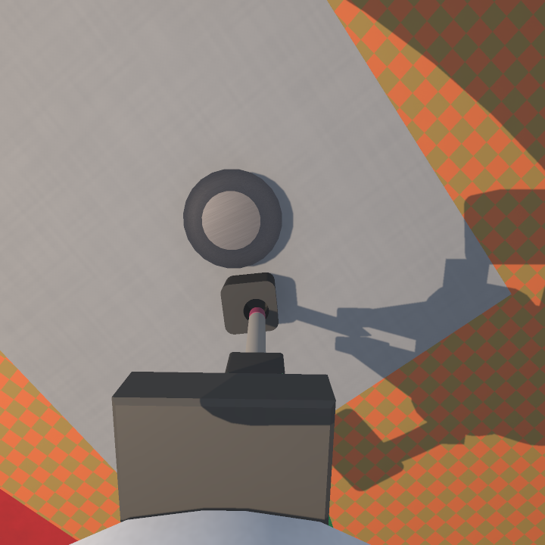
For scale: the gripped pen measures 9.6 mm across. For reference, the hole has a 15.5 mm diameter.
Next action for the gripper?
It's lined up and straight, so slide it straight in.
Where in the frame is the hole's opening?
(256, 311)
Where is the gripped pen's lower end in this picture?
(257, 314)
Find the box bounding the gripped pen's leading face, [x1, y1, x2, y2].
[251, 308, 263, 319]
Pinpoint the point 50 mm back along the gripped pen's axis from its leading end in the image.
(255, 350)
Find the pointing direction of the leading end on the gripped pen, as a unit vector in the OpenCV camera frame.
[-0.03, -0.23, 0.97]
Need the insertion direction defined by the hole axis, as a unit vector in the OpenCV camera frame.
[-0.01, -0.20, 0.98]
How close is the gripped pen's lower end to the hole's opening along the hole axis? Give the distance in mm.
0.3 mm
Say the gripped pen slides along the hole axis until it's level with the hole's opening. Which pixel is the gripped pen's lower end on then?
(257, 313)
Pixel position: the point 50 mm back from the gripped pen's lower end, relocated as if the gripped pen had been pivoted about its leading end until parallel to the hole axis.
(254, 346)
